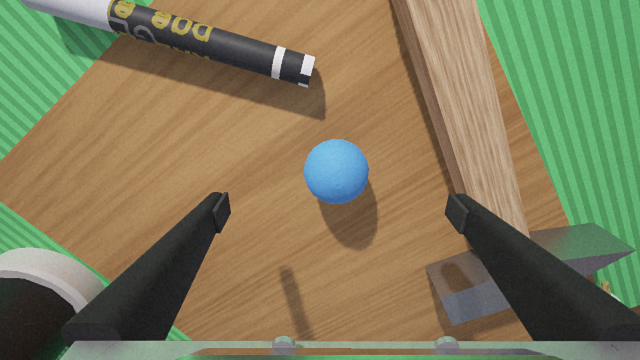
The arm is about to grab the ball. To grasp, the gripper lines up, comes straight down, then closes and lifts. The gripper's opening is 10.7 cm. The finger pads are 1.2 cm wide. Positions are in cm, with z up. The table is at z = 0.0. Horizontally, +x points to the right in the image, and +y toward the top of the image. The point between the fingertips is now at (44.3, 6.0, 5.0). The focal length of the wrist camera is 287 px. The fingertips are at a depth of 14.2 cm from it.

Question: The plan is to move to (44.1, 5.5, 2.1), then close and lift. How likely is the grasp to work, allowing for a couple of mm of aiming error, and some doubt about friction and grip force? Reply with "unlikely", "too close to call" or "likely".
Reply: likely
